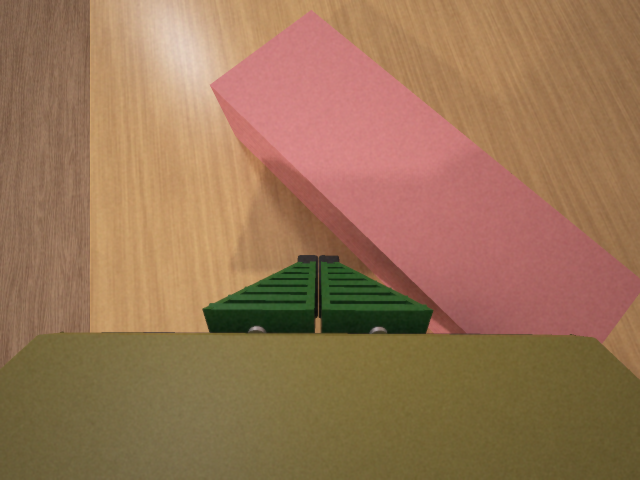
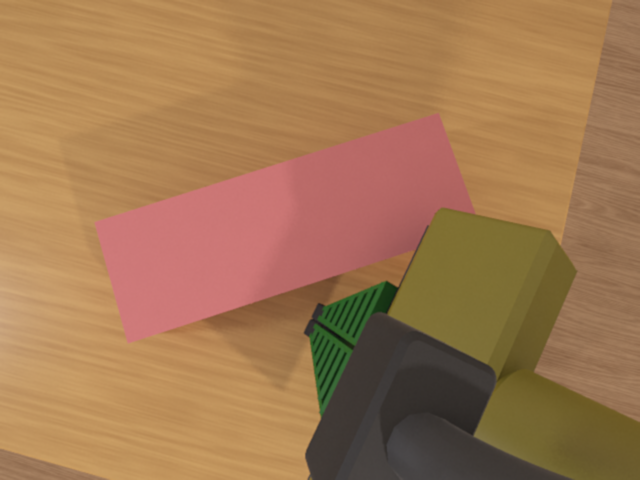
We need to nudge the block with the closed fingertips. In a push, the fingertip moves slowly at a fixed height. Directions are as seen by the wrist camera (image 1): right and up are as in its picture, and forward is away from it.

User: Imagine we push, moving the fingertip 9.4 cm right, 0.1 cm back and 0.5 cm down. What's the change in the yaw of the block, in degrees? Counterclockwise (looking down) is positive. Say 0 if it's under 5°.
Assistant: 24
